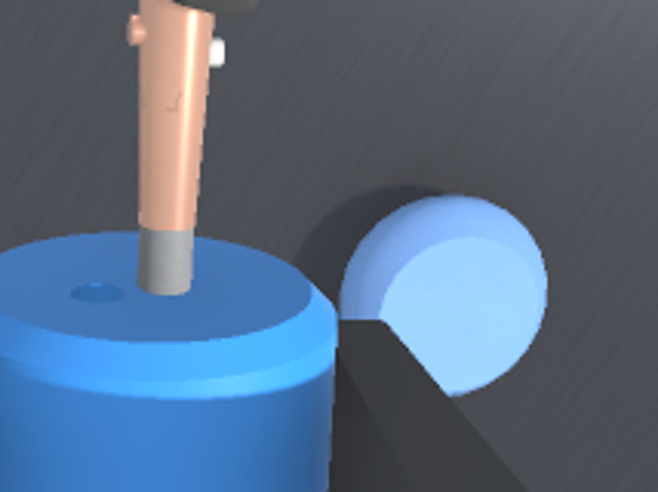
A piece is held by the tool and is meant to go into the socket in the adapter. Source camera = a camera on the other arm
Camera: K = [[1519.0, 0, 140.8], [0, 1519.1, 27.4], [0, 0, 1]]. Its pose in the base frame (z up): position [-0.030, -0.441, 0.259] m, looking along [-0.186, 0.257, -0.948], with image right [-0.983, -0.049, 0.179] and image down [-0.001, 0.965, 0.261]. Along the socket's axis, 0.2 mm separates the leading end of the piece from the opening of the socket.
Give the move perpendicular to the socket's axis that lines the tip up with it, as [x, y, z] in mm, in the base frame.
[6.6, -0.1, 0.6]
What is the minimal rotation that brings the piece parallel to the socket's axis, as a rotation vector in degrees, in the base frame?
[-1, 0, 1]
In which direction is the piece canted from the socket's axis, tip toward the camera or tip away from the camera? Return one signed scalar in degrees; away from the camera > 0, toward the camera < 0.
-1
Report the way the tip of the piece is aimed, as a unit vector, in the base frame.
[0.02, 0.99, 0.11]
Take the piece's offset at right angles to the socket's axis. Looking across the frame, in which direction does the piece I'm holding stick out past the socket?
To the right.
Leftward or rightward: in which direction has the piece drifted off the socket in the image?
Rightward
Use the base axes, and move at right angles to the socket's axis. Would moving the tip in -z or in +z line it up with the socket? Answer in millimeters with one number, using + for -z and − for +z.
-1
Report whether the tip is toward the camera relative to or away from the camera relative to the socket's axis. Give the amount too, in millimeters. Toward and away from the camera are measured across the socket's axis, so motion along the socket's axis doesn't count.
2 mm away
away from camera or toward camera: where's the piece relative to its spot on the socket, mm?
away from camera, 2 mm
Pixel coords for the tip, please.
[163, 286]
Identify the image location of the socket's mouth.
[97, 293]
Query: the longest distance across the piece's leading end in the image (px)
54
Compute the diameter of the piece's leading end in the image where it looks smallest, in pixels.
17
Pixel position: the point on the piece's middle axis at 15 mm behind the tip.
[171, 134]
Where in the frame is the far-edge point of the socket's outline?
[98, 283]
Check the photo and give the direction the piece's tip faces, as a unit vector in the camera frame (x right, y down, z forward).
[-0.04, 0.99, 0.15]
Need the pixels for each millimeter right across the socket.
10.5
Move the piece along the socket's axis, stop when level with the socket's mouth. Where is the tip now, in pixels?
[163, 288]
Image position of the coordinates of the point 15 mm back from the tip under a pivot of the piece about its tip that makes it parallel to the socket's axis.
[169, 134]
